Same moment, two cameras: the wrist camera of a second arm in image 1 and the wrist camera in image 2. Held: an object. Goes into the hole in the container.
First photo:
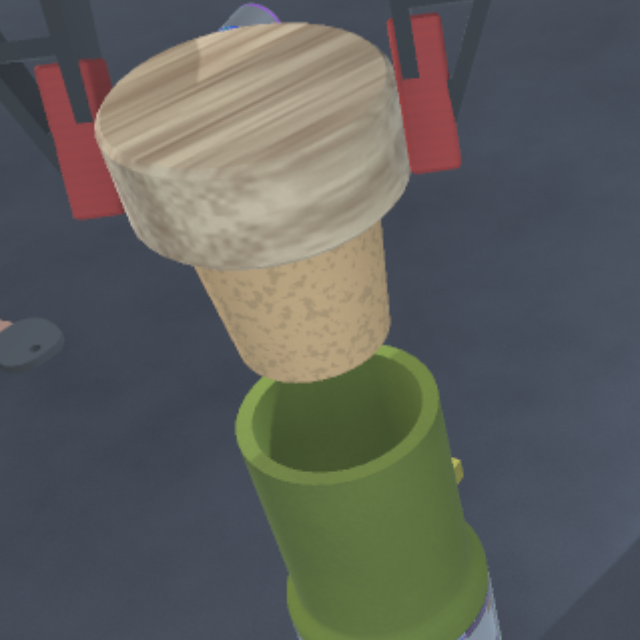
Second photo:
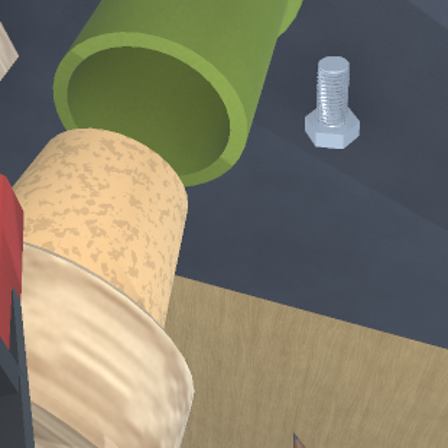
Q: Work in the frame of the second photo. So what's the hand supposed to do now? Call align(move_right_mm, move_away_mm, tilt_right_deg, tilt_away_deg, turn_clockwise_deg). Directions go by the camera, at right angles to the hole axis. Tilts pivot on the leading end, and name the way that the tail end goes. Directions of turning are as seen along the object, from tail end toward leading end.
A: align(0.0, 0.0, 0, 0, 0)
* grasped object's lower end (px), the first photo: x=314, y=330
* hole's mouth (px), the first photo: x=337, y=409
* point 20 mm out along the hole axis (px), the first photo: x=312, y=324
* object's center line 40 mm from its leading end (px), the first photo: x=252, y=120
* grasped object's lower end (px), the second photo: x=111, y=186
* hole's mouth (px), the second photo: x=144, y=115
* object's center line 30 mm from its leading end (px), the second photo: x=38, y=341
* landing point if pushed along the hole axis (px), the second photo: x=144, y=115
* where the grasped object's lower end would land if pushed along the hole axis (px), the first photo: x=337, y=409

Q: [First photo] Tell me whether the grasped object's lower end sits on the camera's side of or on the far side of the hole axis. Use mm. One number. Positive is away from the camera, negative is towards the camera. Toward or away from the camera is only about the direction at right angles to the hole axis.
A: 0
